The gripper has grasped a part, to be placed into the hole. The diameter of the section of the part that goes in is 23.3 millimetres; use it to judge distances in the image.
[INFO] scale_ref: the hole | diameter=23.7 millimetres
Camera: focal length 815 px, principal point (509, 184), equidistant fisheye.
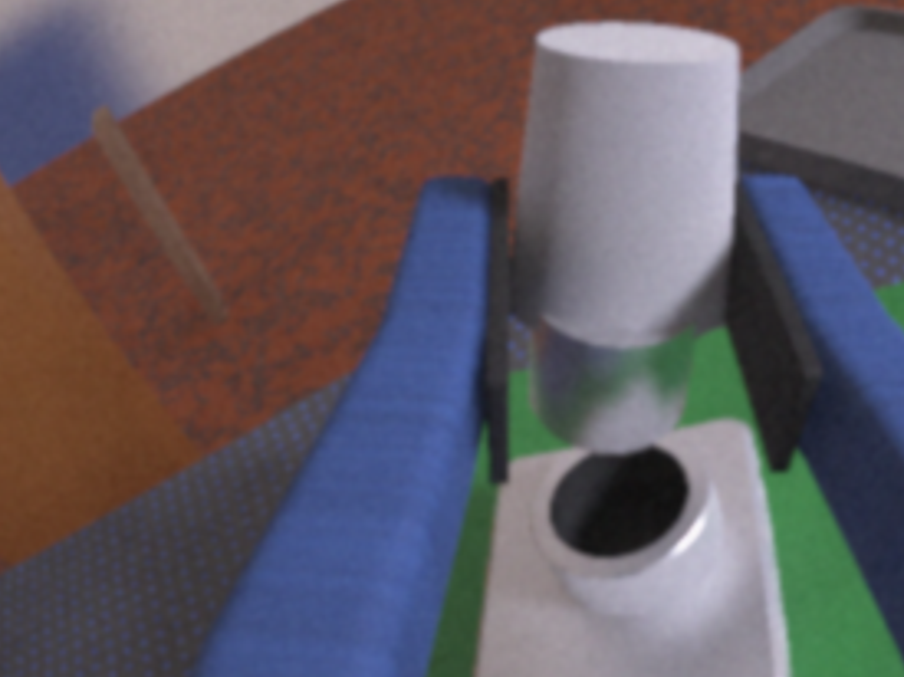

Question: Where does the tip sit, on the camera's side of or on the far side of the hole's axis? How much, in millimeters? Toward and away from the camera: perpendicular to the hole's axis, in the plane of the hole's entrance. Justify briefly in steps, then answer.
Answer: Tip at (606, 398), hole at (618, 497)
Gap along the axis ≈ 19.8 mm
Pushed straight in, it lands at (637, 476)
Its miss has a component of 12.3 px away from the camera
Scale that way ≈ 4.62 px/mm
Offset = 12.3 / 4.62 = 2.7 mm
Answer: Far side, 2.7 mm
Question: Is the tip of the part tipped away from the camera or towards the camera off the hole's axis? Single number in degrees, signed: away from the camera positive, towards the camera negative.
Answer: 5
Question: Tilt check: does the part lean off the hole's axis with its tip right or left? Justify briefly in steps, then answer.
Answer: Tip at (606, 398)
50 mm back along its center line: (635, 86)
If it were straight, that would be at (488, 105)
The difference has a component of 140.7 px right
At about 8.61 px/mm, that's 140.7 / 8.61 = 16.3 mm
Its back end leans asin(16.3 / 50) = 19° that way, so its tip points left
Answer: Left
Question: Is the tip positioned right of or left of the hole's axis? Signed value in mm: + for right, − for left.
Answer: 4.3
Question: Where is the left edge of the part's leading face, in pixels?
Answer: (534, 410)
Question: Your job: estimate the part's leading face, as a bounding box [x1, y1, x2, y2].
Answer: [532, 348, 679, 453]
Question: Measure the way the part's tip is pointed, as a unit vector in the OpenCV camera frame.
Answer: [0.00, 0.86, 0.51]
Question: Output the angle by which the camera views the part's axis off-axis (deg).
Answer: 45°
